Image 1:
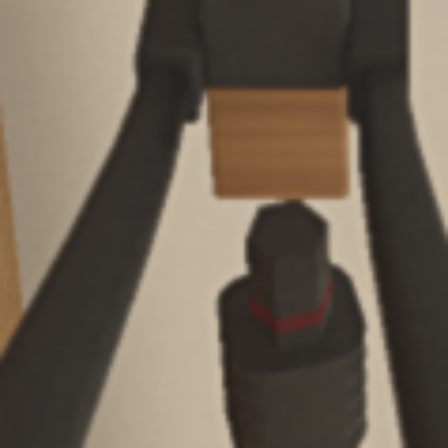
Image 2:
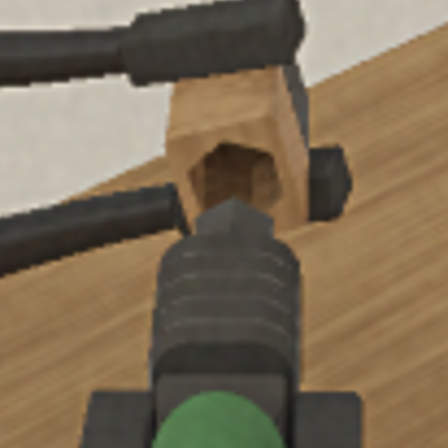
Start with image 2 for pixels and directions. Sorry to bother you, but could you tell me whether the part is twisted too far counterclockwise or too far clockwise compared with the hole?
Clockwise
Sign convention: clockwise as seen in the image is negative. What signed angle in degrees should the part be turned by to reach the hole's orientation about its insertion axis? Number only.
15
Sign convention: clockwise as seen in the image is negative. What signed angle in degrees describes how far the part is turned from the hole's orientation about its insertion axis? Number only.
-15
